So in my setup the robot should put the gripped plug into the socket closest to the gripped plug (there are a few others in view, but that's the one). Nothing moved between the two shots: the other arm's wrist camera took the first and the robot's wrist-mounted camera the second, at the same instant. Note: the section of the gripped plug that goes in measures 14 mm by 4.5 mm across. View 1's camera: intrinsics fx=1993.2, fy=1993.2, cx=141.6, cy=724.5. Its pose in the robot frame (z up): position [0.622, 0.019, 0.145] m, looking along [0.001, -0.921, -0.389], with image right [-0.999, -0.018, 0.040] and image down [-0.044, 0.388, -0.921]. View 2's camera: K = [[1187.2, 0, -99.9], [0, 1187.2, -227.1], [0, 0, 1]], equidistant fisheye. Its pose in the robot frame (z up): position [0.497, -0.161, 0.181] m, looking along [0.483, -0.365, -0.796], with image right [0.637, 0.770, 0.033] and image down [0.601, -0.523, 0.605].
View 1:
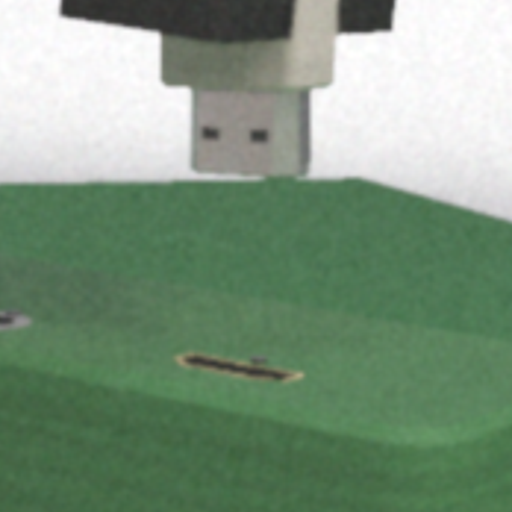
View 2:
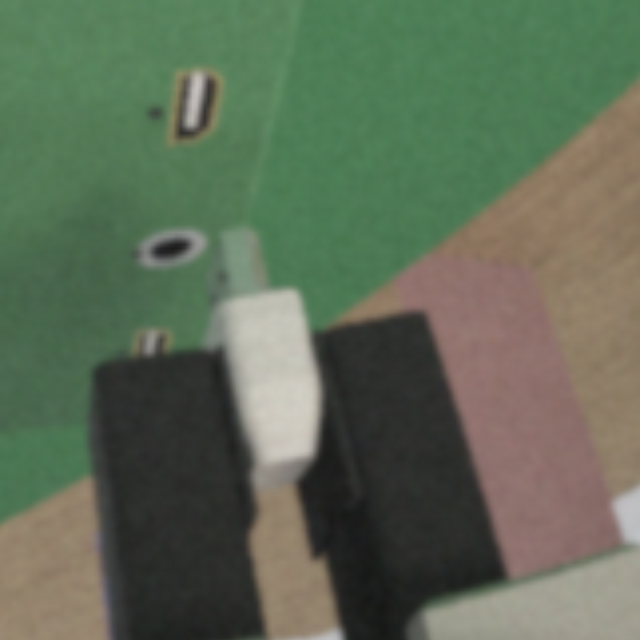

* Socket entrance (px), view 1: [233, 368]
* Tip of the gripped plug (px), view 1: [245, 173]
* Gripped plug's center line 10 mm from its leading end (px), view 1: [246, 78]
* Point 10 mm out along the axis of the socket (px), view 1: [239, 280]
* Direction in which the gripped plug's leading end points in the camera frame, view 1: [0.01, 0.93, 0.36]
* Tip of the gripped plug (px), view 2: [230, 253]
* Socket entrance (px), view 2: [195, 106]
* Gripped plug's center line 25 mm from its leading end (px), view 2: [271, 455]
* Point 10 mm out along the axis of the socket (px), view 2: [211, 172]
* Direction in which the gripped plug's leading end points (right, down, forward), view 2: [-0.04, -0.65, 0.76]
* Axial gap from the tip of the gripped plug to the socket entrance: 21.6 mm
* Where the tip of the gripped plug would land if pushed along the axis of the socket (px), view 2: [195, 106]
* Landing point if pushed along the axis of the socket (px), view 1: [234, 368]

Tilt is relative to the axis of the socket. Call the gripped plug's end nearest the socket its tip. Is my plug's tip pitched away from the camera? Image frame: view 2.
No.

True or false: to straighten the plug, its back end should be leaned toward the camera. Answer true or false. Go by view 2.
true

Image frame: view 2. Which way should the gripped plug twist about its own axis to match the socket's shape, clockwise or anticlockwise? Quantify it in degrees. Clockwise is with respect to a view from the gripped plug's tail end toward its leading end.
0°
